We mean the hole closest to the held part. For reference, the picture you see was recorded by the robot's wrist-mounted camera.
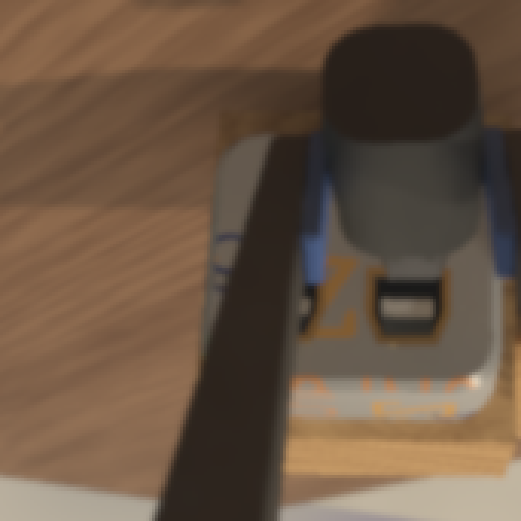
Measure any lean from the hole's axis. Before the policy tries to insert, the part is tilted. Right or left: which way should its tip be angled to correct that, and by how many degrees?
Left, 2 degrees

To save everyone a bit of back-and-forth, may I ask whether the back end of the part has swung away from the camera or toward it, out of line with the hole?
Away

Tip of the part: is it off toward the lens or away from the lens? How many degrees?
Toward the lens, 4°

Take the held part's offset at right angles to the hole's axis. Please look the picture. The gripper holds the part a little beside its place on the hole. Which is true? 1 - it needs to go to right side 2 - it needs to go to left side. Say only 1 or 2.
2
